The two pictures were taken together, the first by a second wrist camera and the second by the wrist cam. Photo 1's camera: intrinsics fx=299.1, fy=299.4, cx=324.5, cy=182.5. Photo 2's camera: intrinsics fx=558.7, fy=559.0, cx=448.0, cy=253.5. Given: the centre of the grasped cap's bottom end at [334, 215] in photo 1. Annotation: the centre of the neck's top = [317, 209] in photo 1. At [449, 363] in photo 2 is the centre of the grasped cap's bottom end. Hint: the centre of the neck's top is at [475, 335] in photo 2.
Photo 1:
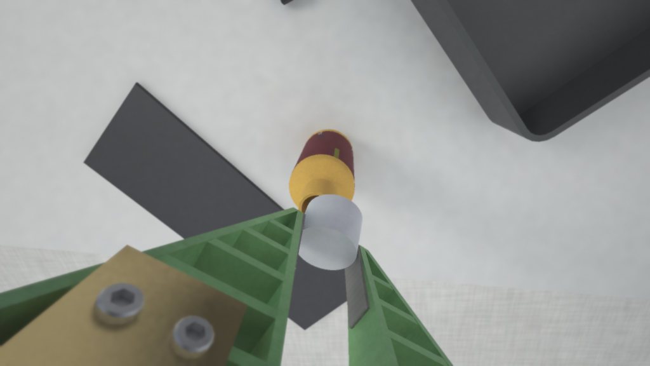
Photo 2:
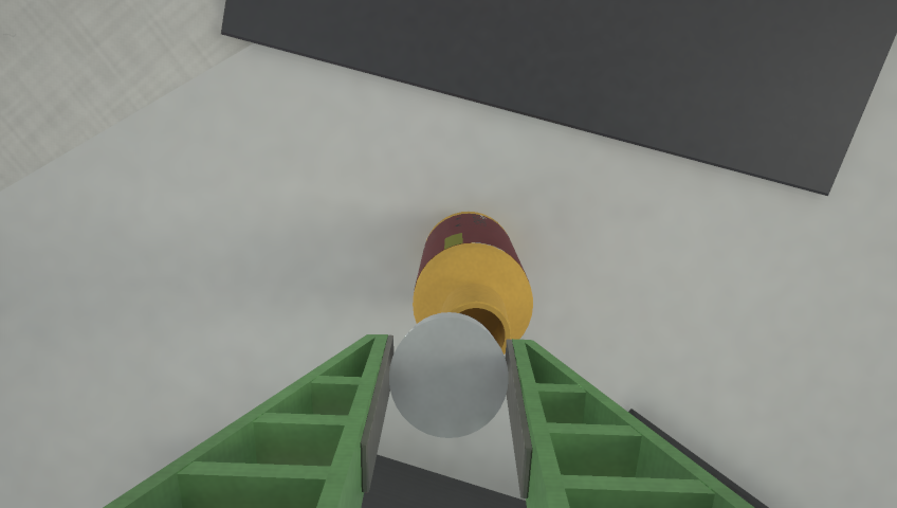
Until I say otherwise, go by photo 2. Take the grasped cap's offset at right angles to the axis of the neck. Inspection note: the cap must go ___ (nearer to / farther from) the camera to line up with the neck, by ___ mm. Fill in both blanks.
Nearer to, 3.1 mm
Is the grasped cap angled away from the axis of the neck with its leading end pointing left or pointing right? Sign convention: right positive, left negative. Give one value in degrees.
-1
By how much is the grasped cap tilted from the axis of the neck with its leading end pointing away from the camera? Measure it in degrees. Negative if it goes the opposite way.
16
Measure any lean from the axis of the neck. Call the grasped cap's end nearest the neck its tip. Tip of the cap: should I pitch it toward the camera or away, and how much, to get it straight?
Toward, 16°
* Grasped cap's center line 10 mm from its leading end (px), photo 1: [327, 240]
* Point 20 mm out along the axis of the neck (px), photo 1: [310, 246]
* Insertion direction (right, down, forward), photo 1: [0.07, -0.40, 0.92]
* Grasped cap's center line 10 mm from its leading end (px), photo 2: [448, 373]
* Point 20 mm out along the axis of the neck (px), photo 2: [481, 389]
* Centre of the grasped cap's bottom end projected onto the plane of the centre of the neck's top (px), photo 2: [449, 353]
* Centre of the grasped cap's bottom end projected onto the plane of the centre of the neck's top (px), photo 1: [334, 208]
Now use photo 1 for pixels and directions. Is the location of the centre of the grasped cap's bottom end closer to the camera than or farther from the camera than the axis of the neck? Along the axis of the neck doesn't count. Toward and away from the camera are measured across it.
Closer
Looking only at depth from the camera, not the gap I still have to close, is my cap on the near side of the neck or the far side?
It's on the near side.
